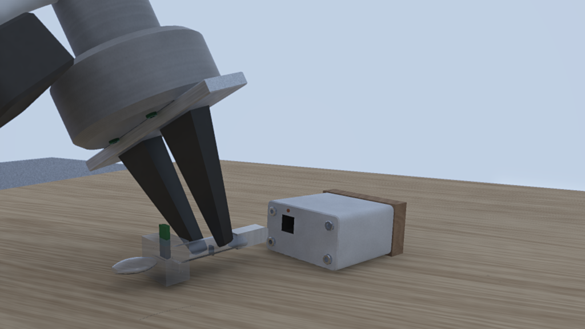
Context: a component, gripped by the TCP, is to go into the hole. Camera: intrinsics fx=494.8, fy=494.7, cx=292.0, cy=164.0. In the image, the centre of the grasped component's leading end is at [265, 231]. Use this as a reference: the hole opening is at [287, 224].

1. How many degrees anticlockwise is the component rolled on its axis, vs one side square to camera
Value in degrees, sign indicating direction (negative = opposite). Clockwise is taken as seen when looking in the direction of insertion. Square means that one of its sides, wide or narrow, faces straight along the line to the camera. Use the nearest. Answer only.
-22
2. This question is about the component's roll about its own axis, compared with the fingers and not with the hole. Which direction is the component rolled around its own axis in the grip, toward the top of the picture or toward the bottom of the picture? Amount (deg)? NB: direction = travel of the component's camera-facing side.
down, 24 deg
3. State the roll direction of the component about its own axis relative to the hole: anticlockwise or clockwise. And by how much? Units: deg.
0 deg
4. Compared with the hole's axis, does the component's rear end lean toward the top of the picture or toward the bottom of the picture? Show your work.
Tip at [265, 231]
50 mm back along its center line: [182, 253]
If it were straight, that would be at [184, 247]
The difference has a component of 5.0 px toward the bottom of the picture
At about 2.21 px/mm, that's 5.0 / 2.21 = 2.3 mm
Its rear end leans asin(2.3 / 50) = 3° that way, so its tip points toward the top of the picture
Answer: down
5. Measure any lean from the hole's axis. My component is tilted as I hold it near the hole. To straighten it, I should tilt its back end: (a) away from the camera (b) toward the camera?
b
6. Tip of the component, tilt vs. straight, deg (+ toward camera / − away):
3°
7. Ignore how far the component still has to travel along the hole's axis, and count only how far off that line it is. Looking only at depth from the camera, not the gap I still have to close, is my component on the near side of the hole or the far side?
It's on the far side.
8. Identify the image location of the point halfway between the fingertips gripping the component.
[213, 248]
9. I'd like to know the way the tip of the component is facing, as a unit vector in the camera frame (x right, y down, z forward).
[0.72, -0.10, 0.69]
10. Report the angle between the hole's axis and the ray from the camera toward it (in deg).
45 deg
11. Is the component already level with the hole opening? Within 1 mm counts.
no
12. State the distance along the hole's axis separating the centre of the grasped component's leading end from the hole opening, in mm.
9.8 mm
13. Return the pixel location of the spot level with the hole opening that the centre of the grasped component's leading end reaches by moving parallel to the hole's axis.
[278, 228]
